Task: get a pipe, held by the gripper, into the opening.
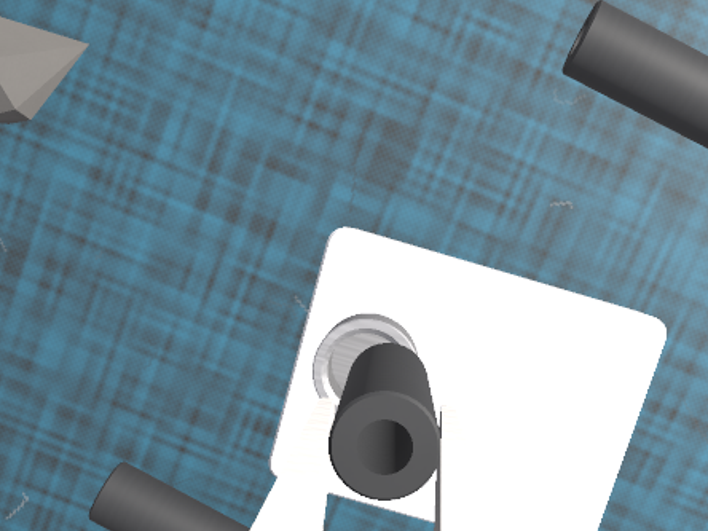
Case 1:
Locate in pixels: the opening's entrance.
(365, 372)
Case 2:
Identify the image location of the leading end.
(388, 382)
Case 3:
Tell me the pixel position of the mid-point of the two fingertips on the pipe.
(386, 420)
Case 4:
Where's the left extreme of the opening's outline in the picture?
(326, 372)
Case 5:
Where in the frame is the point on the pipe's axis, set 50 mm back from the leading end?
(385, 431)
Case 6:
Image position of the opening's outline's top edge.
(365, 334)
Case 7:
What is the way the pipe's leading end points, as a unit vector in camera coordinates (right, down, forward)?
[0.01, -0.21, 0.98]
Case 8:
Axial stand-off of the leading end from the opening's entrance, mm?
Unclear when looking along the axis: about 0 to 21 mm. A side view would settle it.
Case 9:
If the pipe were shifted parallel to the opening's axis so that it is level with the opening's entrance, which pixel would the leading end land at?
(388, 376)
